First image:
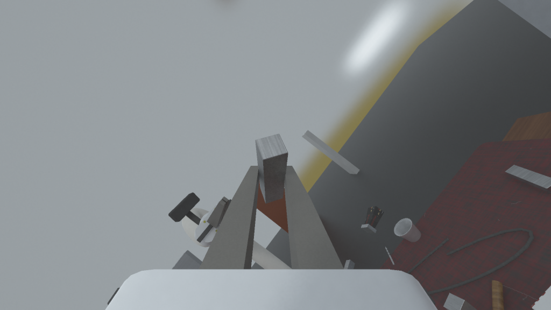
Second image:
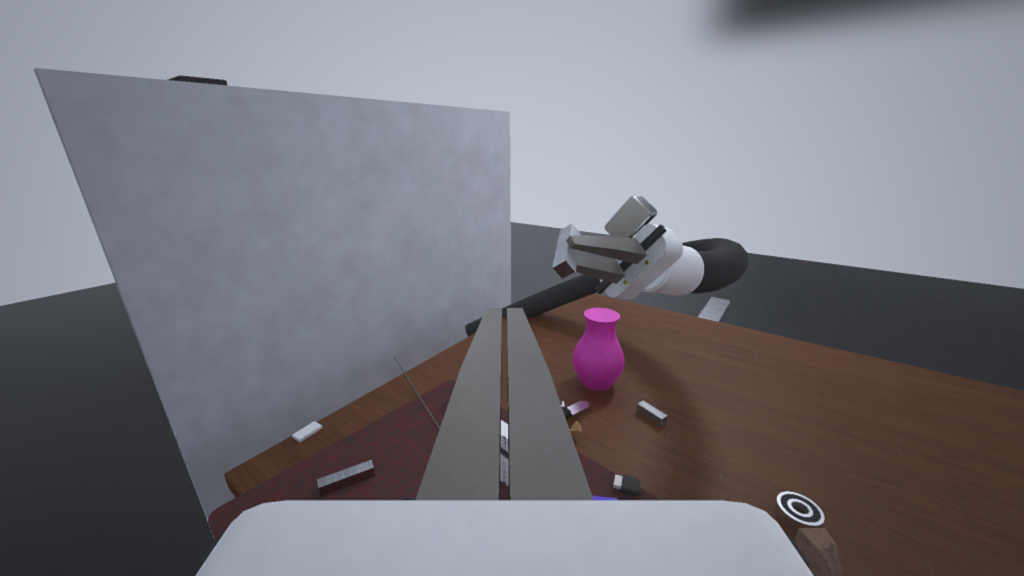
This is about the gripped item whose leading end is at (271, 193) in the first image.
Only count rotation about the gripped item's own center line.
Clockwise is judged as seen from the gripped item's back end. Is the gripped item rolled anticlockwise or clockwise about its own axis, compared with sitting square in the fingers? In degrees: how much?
19° anticlockwise
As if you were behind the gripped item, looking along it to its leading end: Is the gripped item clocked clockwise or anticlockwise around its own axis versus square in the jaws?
Anticlockwise
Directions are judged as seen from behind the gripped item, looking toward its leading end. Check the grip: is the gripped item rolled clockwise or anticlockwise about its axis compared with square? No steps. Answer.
Anticlockwise
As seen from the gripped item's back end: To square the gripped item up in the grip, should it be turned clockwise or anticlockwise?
Clockwise
